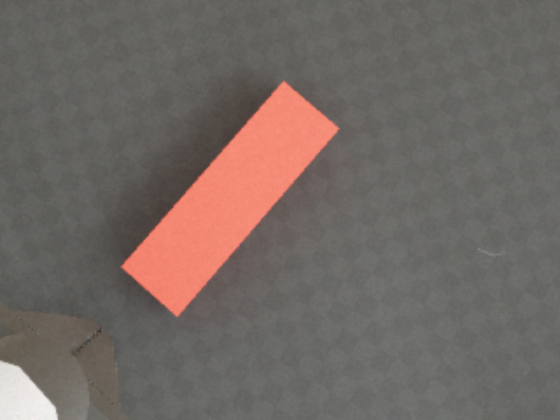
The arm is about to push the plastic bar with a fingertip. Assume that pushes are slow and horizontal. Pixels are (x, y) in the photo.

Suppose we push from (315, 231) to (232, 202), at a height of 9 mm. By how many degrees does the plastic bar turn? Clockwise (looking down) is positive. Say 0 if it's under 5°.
0
